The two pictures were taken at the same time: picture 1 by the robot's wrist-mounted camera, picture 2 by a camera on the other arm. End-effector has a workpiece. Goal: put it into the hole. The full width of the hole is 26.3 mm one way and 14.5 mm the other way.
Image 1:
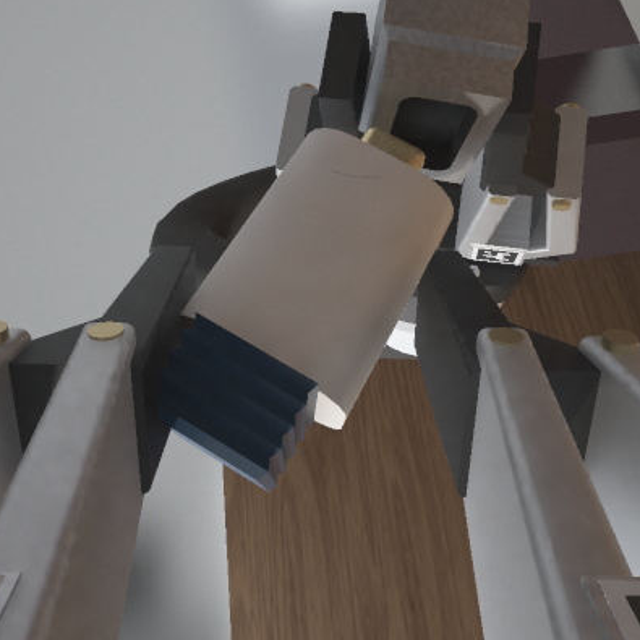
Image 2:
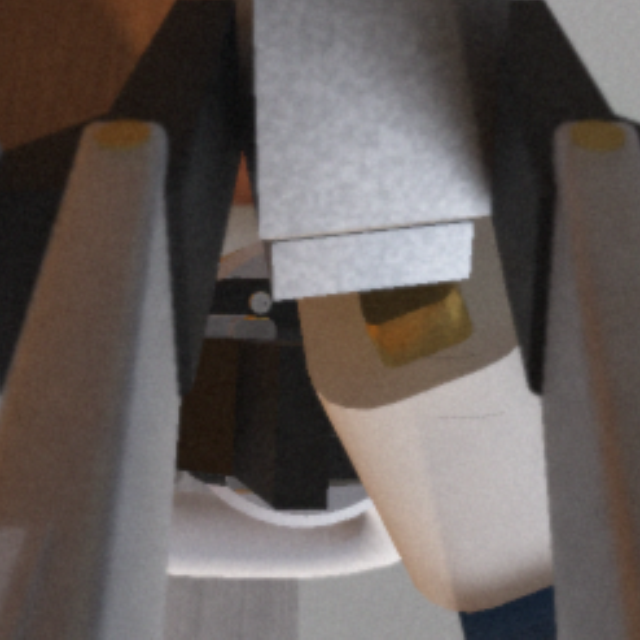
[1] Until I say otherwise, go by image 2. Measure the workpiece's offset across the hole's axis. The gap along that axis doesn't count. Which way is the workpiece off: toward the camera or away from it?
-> Toward the camera, 2 mm.
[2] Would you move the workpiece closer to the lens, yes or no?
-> No
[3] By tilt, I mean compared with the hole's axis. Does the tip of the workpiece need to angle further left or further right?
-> Further right
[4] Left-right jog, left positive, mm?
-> 6 mm
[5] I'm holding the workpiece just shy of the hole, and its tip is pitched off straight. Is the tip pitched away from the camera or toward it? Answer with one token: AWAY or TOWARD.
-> TOWARD
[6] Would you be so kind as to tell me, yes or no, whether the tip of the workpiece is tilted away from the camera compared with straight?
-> No
